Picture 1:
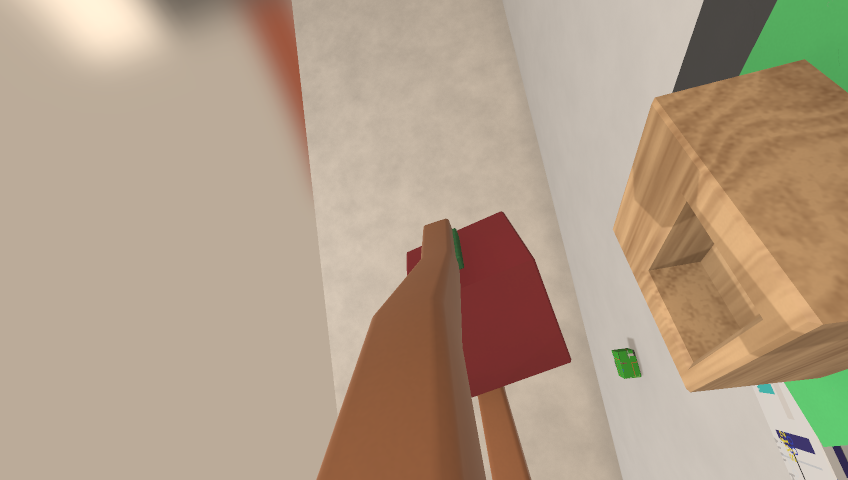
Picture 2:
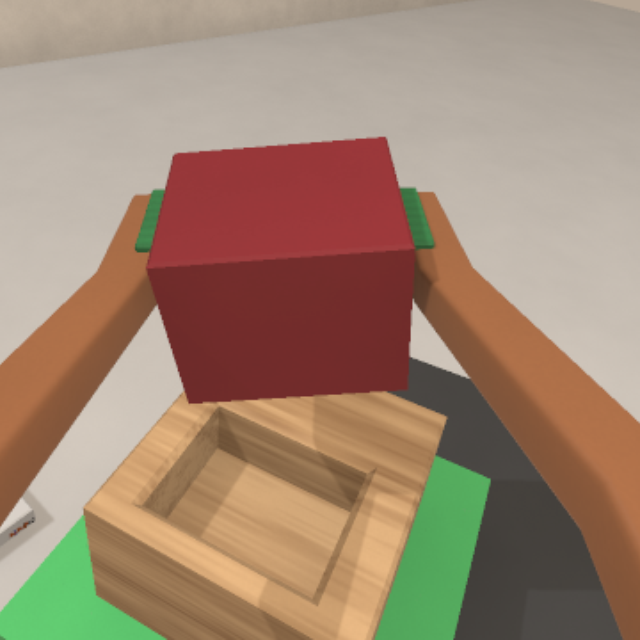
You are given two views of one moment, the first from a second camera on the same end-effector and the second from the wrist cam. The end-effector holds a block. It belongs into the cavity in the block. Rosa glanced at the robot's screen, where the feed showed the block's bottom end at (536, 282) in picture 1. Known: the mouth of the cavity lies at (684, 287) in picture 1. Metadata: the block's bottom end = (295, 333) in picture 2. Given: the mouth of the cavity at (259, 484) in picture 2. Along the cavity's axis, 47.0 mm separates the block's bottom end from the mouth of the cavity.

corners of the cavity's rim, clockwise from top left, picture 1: (681, 199), (754, 314), (687, 362), (643, 271)
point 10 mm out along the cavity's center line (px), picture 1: (652, 292)
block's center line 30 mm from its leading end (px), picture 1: (463, 311)
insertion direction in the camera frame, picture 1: [0.96, -0.20, -0.18]
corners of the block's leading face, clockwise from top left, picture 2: (207, 287), (382, 274), (403, 389), (192, 402)
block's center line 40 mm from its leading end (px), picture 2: (280, 205)
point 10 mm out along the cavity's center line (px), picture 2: (261, 460)
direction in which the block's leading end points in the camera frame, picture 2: [0.08, 0.78, 0.62]
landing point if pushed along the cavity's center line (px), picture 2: (281, 456)
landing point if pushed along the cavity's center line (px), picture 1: (671, 258)
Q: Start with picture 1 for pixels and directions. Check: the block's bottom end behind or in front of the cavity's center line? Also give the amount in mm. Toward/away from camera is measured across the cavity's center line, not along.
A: behind, 3 mm
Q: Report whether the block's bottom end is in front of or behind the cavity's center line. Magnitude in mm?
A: behind, 3 mm
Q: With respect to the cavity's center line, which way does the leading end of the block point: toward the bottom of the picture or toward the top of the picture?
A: up
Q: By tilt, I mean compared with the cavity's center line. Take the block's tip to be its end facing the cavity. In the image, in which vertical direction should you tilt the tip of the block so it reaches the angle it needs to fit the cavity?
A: Down
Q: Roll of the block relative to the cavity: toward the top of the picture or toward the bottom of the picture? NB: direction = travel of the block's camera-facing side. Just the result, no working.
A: up
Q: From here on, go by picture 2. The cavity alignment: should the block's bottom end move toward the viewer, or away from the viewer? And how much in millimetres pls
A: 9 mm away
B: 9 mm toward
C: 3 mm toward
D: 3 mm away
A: B
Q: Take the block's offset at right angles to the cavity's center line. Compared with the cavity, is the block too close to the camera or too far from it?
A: Too far
